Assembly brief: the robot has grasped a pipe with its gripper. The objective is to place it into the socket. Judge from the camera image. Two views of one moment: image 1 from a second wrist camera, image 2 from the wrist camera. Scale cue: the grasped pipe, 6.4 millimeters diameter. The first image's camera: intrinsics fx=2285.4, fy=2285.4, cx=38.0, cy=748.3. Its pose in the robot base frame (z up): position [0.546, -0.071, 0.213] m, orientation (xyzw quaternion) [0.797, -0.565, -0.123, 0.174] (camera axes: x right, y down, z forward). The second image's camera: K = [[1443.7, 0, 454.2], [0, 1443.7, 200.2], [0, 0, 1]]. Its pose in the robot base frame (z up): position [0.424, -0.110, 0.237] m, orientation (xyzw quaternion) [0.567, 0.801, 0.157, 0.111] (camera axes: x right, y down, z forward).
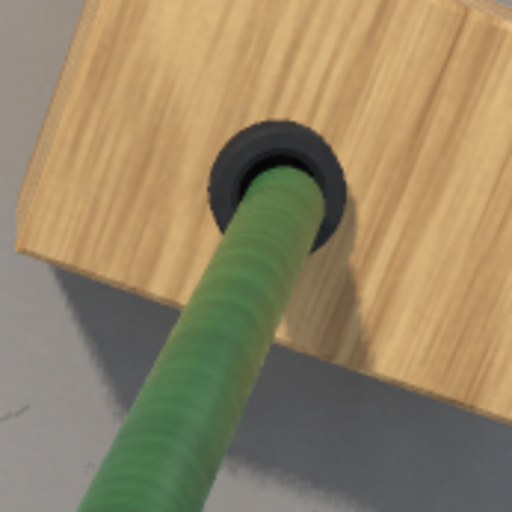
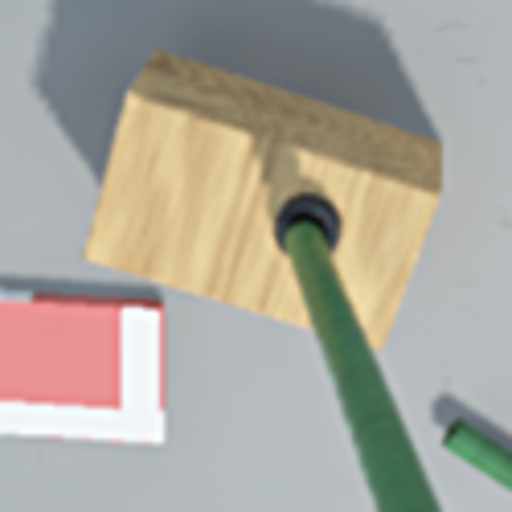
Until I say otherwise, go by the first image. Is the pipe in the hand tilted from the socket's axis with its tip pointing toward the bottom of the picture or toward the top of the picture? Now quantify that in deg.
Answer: up, 5°

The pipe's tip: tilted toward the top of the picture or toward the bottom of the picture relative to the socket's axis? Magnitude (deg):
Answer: up, 5°

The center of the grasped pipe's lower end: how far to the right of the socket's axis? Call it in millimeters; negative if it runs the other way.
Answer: 0

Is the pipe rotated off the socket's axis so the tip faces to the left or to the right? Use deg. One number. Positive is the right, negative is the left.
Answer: 13

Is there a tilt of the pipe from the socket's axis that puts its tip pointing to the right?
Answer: yes
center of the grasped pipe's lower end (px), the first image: (283, 207)
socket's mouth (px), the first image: (279, 197)
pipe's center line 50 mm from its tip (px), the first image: (175, 436)
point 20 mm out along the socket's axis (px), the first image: (305, 252)
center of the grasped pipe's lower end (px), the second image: (304, 243)
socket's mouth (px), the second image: (306, 233)
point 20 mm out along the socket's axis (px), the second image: (293, 288)
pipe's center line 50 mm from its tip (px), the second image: (355, 372)
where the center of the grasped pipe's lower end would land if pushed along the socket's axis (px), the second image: (306, 233)
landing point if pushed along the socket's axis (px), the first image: (279, 197)

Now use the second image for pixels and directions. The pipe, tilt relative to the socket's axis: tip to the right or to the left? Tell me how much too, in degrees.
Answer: left, 11°
